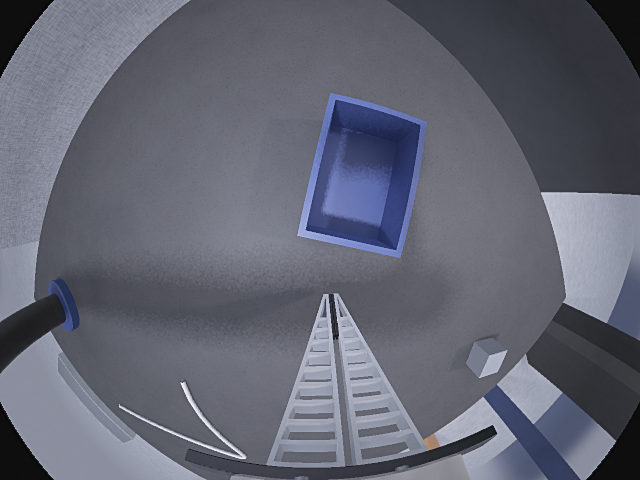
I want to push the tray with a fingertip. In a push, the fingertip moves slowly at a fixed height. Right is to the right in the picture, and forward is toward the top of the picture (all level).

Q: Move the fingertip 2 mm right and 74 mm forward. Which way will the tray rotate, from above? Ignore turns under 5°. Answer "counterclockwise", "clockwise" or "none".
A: clockwise

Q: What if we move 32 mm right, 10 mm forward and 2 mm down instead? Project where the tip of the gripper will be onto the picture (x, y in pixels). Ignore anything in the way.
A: [371, 282]
